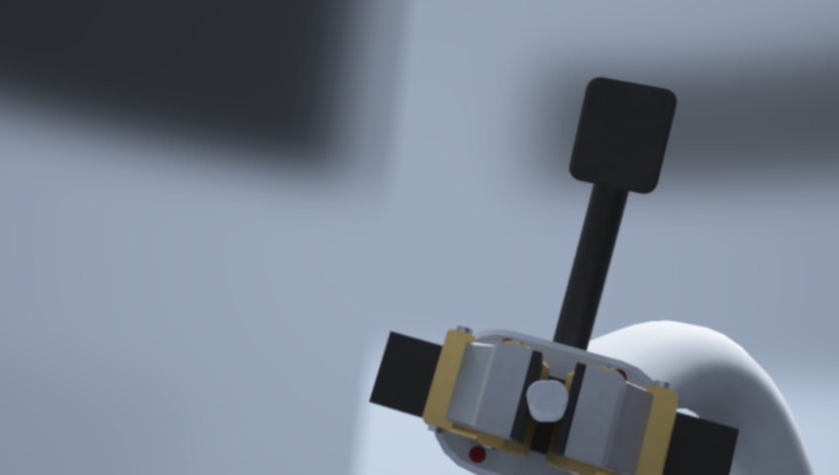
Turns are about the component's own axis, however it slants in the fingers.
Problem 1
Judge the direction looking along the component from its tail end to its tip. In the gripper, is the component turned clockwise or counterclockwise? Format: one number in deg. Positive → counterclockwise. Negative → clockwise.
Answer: -19
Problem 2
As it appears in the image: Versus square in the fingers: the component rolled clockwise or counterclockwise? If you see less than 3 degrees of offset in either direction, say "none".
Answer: Counterclockwise
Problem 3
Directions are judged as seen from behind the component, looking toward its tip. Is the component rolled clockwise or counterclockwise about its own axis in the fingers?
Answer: Clockwise
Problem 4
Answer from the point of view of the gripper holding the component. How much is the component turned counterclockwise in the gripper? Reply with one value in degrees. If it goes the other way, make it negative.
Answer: -19
